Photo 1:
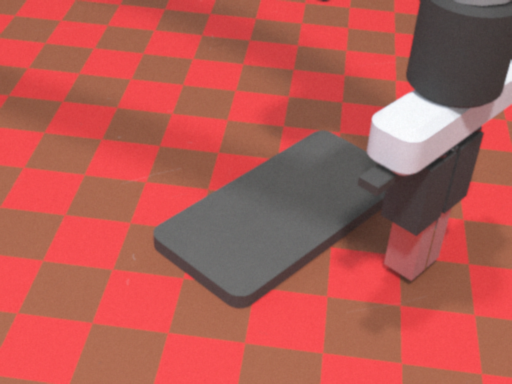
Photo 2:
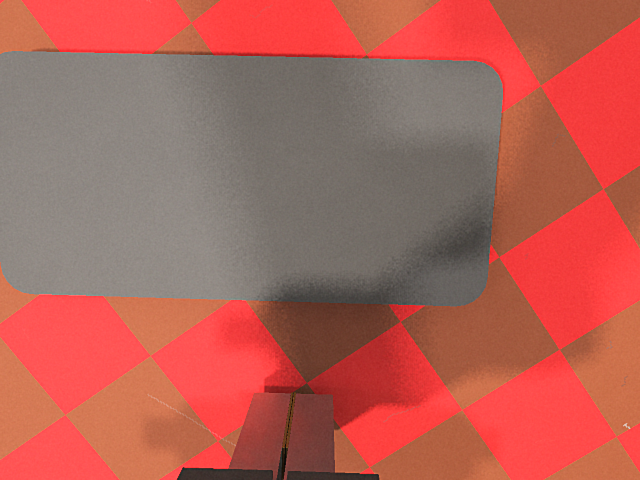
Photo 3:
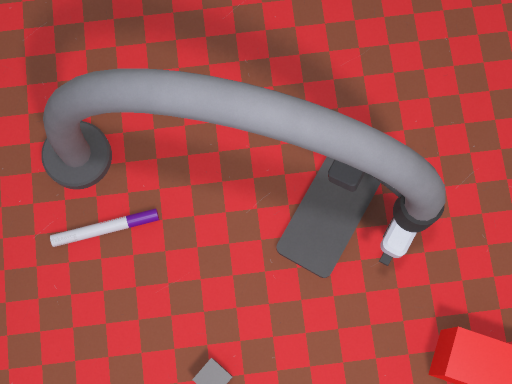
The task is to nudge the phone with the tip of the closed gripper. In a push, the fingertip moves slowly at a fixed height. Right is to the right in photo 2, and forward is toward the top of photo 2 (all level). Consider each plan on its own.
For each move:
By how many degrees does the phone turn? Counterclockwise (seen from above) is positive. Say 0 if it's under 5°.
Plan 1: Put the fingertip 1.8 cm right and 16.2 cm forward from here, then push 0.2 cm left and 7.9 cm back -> -24
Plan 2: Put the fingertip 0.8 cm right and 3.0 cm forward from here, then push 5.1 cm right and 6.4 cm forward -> 31
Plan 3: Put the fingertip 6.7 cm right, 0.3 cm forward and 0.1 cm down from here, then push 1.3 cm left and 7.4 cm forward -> 21
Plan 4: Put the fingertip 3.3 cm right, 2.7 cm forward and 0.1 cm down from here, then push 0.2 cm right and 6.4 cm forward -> 30
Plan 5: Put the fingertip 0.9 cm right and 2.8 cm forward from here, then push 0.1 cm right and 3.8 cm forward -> 11
